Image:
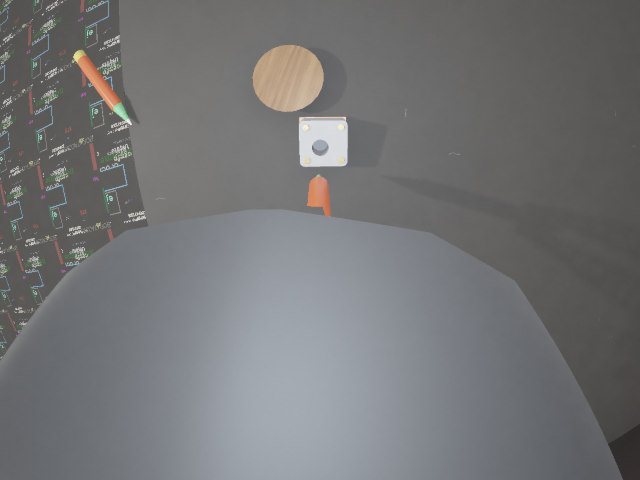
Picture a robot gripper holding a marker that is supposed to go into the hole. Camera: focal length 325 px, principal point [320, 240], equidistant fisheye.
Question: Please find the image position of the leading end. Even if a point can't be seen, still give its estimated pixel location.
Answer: [318, 175]
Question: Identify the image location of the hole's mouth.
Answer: [320, 147]
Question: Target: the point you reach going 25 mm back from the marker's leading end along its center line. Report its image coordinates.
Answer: [318, 184]
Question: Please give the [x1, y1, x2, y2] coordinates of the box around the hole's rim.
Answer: [311, 139, 328, 155]
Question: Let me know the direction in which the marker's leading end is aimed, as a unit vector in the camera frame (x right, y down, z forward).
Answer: [0.00, -0.46, 0.89]
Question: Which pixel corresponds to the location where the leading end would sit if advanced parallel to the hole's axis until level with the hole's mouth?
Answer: [318, 168]
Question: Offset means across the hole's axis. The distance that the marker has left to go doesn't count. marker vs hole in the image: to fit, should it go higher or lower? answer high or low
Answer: high
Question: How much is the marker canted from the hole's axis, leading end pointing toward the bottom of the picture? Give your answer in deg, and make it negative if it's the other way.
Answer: 0.0
